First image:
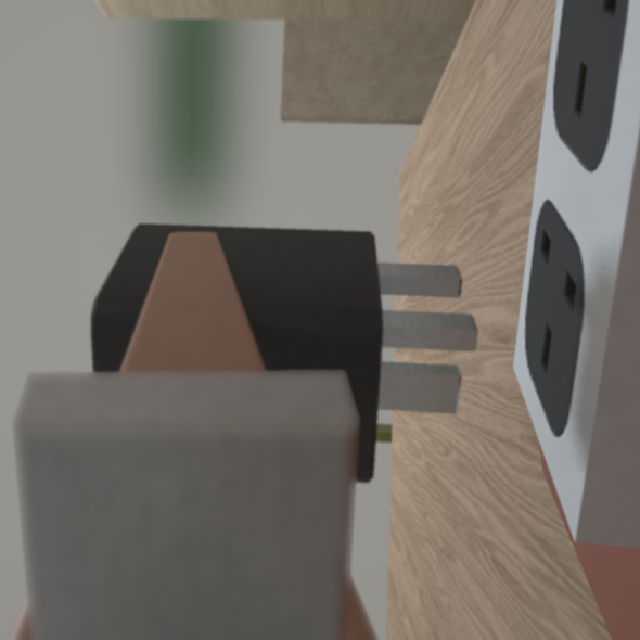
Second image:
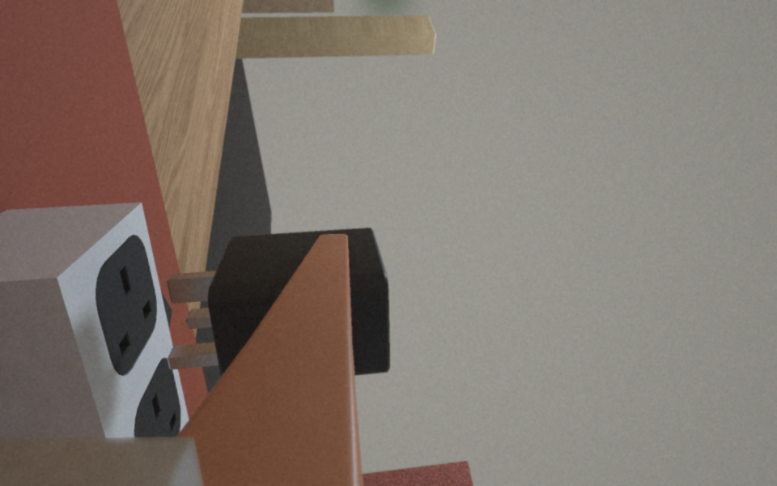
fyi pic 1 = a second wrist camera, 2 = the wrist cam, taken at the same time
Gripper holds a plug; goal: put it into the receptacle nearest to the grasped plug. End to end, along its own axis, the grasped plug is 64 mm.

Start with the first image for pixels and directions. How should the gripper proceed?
Move the plug 8 mm toward the top of the picture and 11 mm away from the viewer. Then slide it straight in.
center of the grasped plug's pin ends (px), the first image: [462, 353]
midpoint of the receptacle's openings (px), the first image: [551, 313]
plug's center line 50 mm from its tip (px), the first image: [190, 339]
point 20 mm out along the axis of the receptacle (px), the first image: [443, 308]
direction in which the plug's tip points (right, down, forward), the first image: [0.99, 0.04, -0.13]
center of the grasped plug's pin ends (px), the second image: [174, 310]
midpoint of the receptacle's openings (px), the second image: [130, 301]
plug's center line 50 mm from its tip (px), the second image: [338, 297]
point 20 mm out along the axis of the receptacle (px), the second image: [193, 296]
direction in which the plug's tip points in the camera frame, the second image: [-0.99, 0.07, -0.12]
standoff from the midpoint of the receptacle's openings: 18 mm
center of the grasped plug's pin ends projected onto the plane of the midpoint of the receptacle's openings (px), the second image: [113, 315]
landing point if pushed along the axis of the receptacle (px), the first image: [564, 358]
